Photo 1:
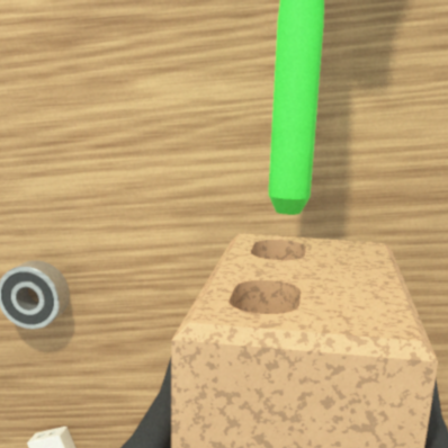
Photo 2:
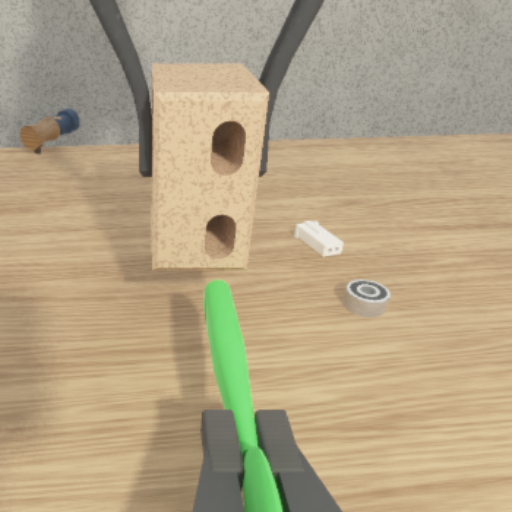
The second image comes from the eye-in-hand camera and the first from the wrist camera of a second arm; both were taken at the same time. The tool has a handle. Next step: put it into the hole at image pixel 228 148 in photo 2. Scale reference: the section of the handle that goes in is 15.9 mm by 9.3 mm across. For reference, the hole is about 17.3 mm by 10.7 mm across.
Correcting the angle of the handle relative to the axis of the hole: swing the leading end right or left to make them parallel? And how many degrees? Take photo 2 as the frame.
0 degrees
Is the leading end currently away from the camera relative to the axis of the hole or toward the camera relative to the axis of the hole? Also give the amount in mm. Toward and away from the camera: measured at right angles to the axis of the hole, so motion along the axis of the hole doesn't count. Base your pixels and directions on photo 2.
away, 48.4 mm
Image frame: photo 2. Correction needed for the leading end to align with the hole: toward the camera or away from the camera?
toward
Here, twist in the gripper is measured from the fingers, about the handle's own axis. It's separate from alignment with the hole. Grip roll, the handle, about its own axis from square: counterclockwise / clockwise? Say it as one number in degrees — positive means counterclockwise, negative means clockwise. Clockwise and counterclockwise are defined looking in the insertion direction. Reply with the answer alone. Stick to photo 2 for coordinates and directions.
1
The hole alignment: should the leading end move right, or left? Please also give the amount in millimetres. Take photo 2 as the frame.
right, 17.3 mm
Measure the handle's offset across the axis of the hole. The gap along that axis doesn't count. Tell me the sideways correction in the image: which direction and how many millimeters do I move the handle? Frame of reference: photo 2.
Right, 17.3 mm
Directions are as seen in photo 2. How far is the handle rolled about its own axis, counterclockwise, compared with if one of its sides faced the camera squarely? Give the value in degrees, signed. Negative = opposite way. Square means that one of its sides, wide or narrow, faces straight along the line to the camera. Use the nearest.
-13
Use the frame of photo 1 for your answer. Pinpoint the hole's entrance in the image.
(266, 295)
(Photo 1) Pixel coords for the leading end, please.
(288, 210)
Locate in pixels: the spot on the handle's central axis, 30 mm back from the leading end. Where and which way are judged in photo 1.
(297, 69)
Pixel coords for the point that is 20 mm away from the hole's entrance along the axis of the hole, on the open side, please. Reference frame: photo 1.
(273, 164)
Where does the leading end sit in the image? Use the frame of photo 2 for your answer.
(215, 293)
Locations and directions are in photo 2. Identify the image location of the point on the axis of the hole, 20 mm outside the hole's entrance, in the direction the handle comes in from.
(237, 169)
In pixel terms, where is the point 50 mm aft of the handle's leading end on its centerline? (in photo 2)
(234, 383)
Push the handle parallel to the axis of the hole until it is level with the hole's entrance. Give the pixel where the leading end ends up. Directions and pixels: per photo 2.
(214, 287)
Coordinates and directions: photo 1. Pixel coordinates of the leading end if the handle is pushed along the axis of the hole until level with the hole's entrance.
(287, 228)
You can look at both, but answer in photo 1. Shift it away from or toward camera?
Toward
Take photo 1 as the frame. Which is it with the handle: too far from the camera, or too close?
Too far from the camera, 51.3 mm.
